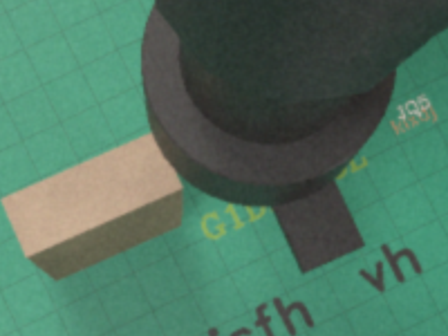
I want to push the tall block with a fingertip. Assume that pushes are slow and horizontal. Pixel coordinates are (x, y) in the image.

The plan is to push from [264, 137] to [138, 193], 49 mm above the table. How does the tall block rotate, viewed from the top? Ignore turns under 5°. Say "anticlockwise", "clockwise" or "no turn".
no turn
